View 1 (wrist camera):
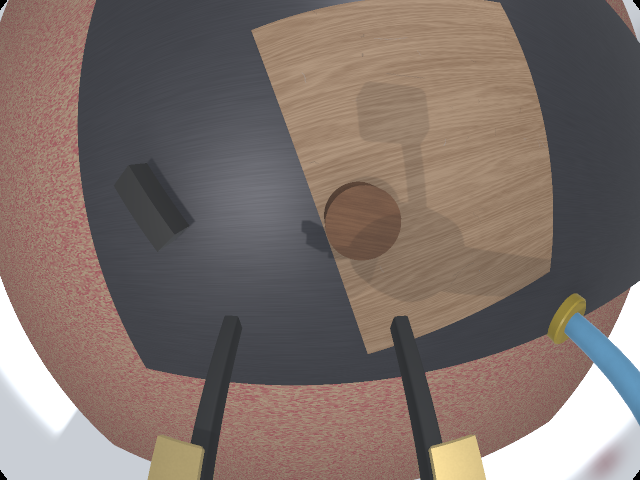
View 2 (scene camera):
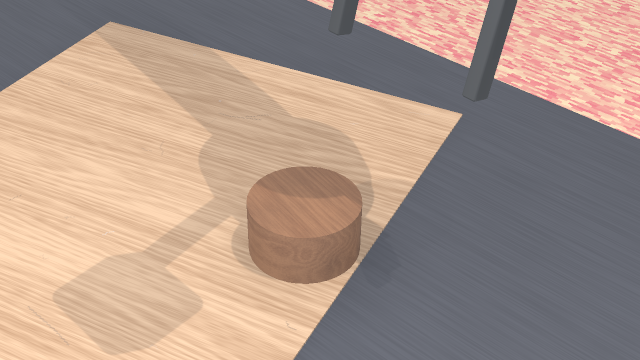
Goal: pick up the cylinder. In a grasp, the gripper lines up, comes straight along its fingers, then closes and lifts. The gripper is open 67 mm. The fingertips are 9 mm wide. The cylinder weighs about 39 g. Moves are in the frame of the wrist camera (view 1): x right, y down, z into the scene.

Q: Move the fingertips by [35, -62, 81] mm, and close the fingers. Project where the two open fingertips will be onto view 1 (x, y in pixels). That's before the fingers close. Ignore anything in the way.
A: [320, 205] and [405, 207]

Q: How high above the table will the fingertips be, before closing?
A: 9 mm

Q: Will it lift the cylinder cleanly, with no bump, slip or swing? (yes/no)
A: yes
